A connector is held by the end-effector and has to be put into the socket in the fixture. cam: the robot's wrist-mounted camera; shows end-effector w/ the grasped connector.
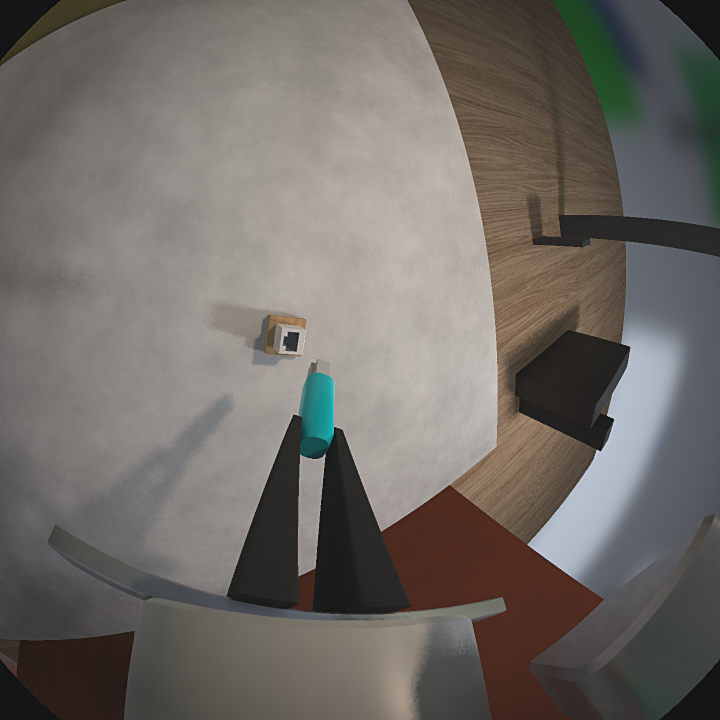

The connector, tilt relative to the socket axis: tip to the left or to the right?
Right

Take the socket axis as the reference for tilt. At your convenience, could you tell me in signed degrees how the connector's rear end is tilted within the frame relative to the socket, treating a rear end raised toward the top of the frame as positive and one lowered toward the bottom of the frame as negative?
-15°

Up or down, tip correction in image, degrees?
Down 15°

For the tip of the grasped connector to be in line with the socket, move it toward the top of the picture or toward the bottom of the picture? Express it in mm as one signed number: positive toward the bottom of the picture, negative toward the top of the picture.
-5.0

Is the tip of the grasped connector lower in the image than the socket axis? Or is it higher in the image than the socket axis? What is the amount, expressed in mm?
5.0 mm lower

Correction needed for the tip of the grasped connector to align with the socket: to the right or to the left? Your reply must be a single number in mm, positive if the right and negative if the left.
-2.0

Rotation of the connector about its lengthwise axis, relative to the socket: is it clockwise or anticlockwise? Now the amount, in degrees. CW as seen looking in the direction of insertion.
10° clockwise

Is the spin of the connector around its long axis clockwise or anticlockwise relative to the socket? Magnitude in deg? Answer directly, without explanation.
10° clockwise

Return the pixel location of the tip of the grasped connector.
[319, 369]

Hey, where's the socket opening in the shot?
[292, 341]

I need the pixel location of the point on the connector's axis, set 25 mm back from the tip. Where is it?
[317, 399]

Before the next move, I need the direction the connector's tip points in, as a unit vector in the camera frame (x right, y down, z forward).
[-0.06, -0.53, 0.85]

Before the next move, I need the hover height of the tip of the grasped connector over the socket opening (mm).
46.3

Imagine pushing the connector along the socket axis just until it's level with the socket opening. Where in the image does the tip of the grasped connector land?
[295, 348]

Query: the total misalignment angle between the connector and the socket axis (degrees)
28
